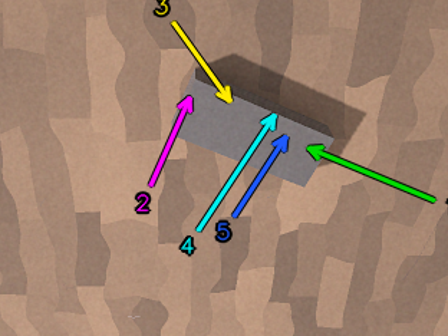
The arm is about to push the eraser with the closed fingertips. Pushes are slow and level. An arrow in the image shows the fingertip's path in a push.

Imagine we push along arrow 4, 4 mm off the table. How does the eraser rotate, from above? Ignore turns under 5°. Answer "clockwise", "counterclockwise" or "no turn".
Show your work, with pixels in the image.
The push goes from (198, 229) to (273, 116).
In the image, it goes mostly up.
The center of mass is at (251, 130).
The push's line passes right of the center of mass.
Pushing up, right of the center of mass, turns it counterclockwise.
Answer: counterclockwise
